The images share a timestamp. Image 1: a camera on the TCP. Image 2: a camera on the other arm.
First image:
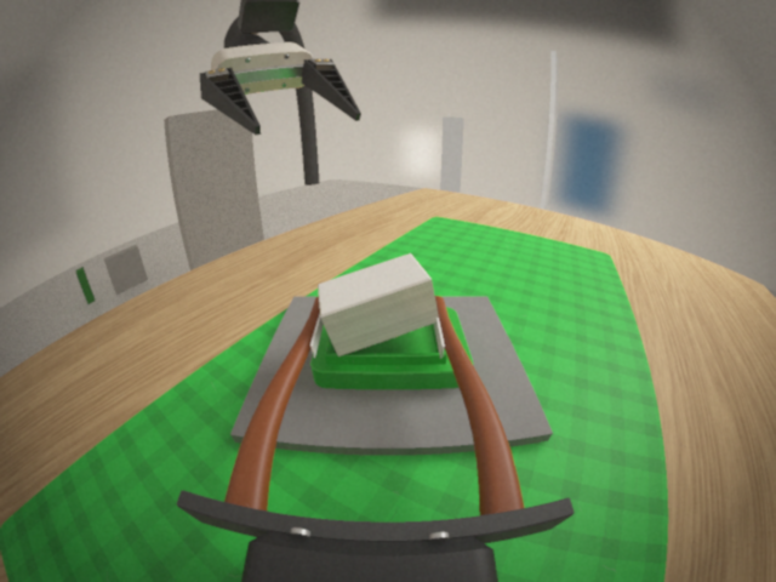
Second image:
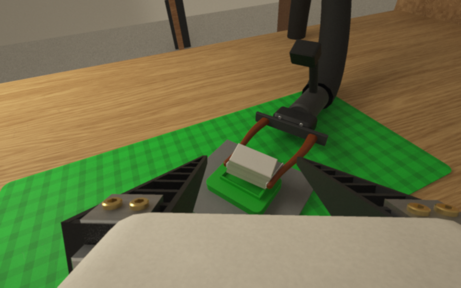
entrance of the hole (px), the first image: [386, 331]
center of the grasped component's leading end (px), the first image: [382, 322]
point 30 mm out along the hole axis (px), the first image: [385, 281]
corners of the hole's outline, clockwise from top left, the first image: [341, 315], [431, 315], [438, 350], [333, 350]
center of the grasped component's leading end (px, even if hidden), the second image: [249, 171]
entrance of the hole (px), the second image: [247, 176]
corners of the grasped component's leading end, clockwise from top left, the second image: [235, 156], [271, 171], [264, 188], [226, 172]
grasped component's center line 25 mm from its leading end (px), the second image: [254, 159]
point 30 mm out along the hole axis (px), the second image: [247, 159]
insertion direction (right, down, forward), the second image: [0.07, 0.74, 0.67]
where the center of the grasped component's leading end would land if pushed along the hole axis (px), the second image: [249, 175]
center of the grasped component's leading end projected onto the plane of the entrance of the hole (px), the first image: [382, 333]
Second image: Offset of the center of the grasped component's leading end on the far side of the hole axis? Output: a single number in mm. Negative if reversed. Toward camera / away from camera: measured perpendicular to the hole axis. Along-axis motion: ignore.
0.5
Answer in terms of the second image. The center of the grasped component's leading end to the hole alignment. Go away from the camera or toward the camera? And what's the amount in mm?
toward, 0.5 mm
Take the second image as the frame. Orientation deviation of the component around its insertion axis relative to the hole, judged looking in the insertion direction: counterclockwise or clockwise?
counterclockwise
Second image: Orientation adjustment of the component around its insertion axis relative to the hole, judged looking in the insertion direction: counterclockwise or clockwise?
clockwise
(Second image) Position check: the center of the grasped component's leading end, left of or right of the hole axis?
right
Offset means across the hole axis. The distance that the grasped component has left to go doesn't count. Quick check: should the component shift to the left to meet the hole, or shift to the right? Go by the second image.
It should shift to the left.
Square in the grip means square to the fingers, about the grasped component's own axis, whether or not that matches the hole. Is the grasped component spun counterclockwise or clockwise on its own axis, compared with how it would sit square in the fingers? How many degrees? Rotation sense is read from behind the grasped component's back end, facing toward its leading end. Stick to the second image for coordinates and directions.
counterclockwise, 14 degrees
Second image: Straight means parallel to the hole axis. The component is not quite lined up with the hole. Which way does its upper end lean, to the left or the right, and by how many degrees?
To the right, 13°
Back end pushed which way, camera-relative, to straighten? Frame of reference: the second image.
Away from the camera.
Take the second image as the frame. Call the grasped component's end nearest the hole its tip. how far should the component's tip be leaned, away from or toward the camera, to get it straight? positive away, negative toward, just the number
-5°
